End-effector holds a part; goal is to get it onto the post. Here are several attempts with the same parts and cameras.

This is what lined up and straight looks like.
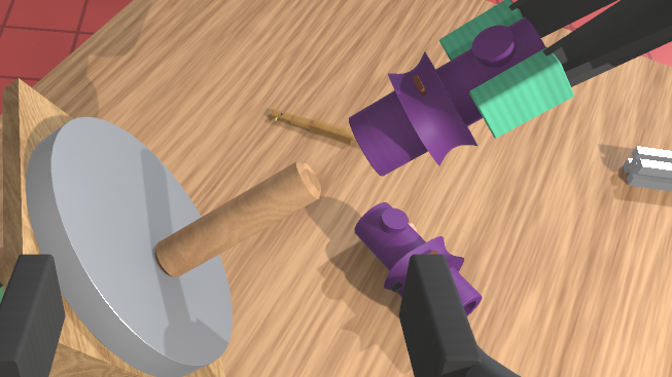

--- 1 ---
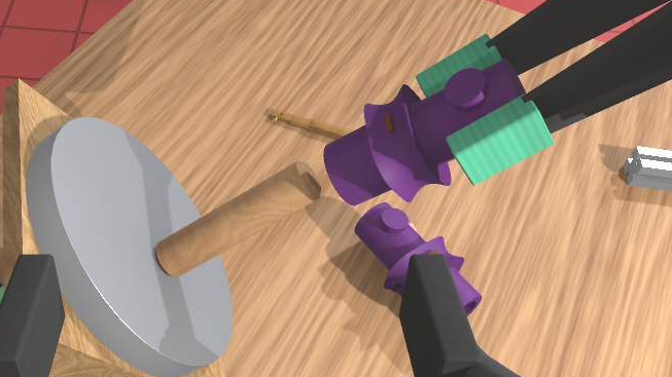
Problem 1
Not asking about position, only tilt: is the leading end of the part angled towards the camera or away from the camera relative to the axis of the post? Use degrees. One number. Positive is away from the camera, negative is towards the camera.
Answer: 10
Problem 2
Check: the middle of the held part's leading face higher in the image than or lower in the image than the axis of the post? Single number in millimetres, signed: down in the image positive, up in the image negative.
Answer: 4.1
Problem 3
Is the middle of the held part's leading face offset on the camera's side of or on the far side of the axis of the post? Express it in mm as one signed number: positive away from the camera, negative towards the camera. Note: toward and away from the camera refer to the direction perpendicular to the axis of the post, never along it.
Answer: -4.2
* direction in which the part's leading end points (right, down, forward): [-0.78, 0.36, 0.51]

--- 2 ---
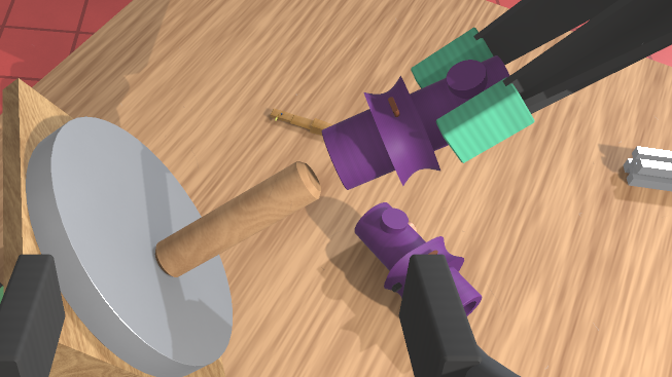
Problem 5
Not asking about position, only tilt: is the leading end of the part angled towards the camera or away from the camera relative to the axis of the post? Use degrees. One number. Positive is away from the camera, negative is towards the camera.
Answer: -6
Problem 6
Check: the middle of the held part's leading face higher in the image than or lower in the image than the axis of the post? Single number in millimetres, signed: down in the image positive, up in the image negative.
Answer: -1.4
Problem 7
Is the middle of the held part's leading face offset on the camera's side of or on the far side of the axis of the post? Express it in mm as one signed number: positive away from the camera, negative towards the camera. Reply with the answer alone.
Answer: 4.5
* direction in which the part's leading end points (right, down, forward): [-0.89, 0.37, 0.25]

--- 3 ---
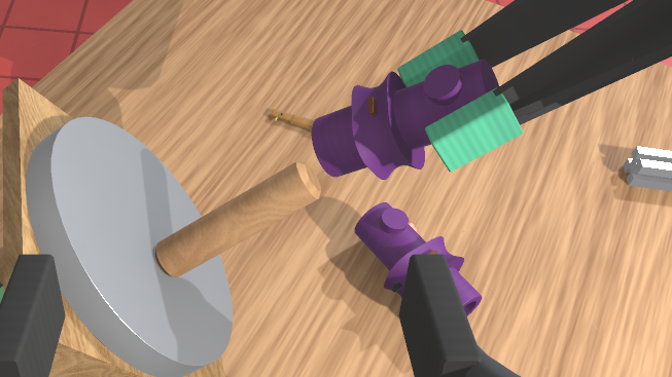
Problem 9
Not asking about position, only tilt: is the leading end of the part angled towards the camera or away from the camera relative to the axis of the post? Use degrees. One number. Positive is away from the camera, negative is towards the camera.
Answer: 14
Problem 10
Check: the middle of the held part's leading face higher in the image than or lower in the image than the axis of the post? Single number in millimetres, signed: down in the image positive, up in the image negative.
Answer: -6.6
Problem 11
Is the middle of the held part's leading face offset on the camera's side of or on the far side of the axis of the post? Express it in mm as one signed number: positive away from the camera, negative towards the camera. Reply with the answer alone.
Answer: 18.6
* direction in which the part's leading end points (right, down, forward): [-0.80, 0.23, 0.55]
